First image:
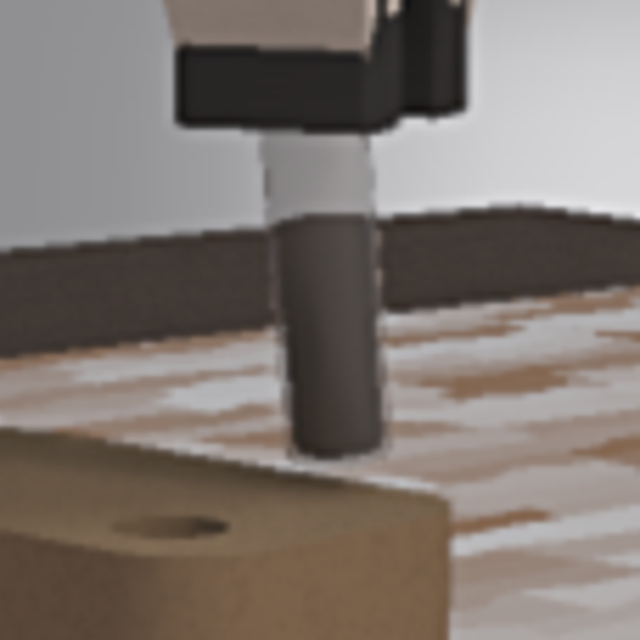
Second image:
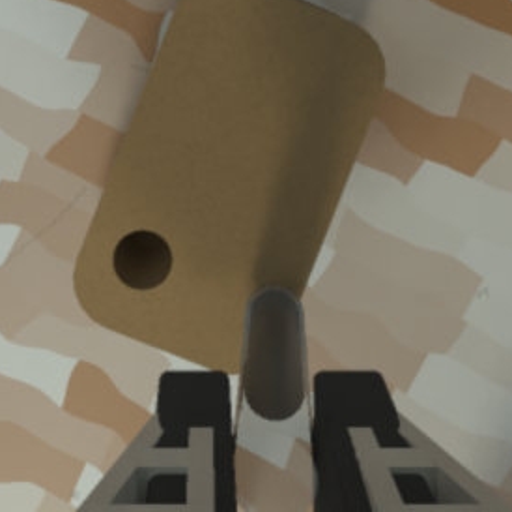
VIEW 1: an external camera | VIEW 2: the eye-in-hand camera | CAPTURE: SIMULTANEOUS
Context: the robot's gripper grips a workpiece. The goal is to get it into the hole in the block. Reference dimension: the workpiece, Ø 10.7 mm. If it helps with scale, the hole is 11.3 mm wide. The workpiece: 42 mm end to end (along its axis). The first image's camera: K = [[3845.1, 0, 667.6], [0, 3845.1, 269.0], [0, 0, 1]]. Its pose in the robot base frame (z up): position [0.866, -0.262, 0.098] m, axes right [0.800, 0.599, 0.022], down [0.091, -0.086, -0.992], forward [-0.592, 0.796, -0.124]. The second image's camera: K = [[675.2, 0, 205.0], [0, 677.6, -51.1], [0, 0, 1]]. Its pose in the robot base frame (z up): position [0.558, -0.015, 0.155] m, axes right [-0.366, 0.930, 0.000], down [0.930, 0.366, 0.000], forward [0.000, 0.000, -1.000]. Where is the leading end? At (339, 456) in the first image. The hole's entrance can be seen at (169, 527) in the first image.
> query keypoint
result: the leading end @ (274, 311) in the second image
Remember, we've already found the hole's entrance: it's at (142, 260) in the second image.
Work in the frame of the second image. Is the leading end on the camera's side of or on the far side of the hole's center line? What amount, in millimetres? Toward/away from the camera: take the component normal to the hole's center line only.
Far side, 8.1 mm
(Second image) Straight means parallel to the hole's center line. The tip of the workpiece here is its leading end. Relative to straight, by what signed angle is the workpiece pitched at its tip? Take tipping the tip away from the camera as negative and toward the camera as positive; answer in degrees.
-3°
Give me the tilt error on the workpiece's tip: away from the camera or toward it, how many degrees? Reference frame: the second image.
Away from the camera, 3°
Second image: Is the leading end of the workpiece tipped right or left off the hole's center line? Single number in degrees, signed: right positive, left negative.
6
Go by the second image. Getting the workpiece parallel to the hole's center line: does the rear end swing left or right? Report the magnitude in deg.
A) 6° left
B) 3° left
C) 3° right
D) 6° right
D
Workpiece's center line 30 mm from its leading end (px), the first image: (317, 160)
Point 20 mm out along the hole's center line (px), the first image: (170, 316)
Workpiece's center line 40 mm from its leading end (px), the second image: (273, 466)
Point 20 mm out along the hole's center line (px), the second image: (130, 318)
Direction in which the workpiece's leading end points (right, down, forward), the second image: [0.11, 0.05, 0.99]
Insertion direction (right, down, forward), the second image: [0.00, 0.00, 1.00]
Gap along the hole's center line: 3.3 mm
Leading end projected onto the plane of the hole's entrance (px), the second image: (272, 302)
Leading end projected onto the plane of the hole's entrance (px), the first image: (339, 489)
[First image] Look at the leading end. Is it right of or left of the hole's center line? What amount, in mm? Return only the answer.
Right, 16.3 mm
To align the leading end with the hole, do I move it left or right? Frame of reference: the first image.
Left
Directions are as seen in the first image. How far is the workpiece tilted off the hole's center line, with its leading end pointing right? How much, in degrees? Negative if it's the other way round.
5
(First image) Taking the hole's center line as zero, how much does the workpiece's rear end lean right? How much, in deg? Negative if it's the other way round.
-5
